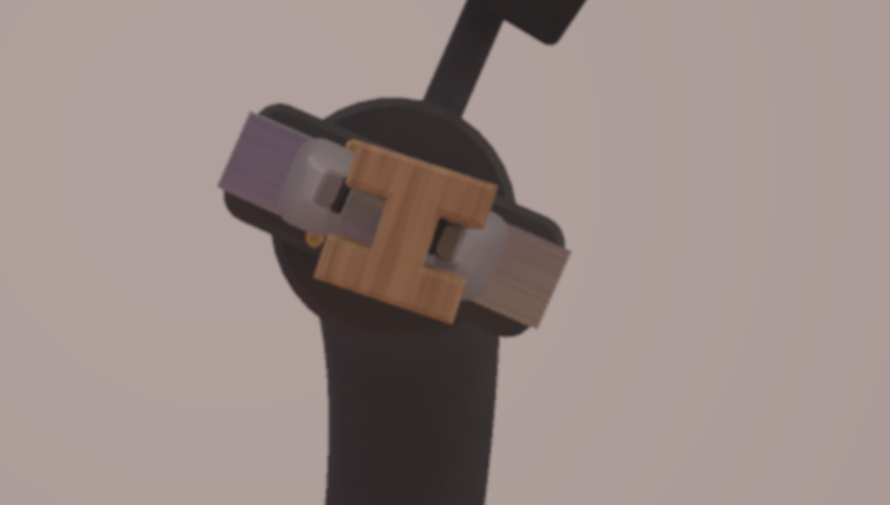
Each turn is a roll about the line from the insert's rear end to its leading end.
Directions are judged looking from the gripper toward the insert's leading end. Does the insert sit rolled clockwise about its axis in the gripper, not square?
Yes
